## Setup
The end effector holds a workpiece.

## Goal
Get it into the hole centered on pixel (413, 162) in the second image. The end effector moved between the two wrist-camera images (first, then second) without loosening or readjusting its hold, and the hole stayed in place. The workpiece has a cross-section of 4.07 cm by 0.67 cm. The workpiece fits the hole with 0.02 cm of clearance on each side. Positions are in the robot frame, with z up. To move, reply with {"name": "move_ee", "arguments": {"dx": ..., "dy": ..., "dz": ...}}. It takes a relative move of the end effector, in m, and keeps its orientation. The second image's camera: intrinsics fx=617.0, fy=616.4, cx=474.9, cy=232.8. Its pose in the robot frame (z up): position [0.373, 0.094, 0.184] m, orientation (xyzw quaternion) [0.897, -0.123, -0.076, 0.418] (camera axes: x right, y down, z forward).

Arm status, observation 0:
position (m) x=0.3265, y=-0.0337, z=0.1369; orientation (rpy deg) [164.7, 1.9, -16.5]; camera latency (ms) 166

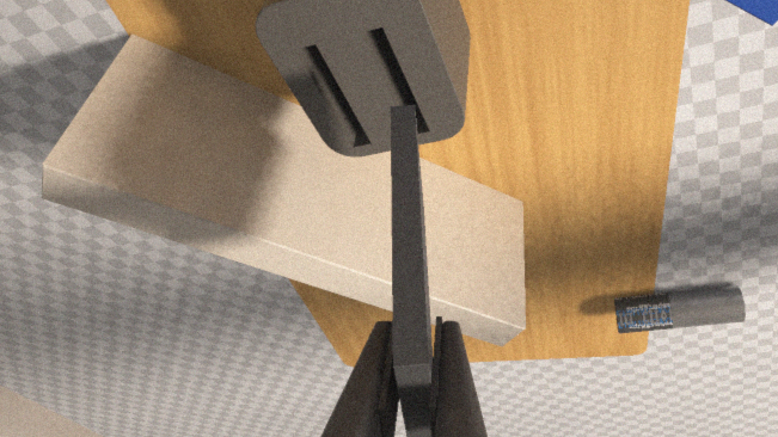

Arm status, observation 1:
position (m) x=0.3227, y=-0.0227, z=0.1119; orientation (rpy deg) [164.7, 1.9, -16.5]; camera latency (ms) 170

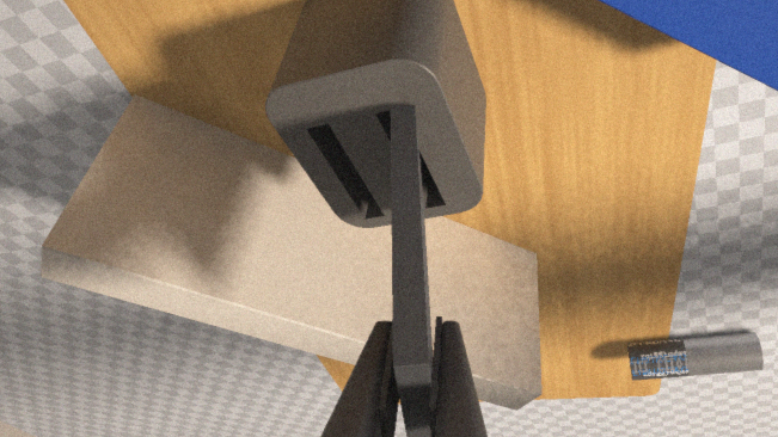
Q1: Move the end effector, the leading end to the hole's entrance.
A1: {"name": "move_ee", "arguments": {"dx": 0.0002, "dy": -0.0028, "dz": -0.0022}}
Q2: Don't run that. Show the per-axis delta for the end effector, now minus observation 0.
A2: x=-0.0038, y=0.0110, z=-0.0250
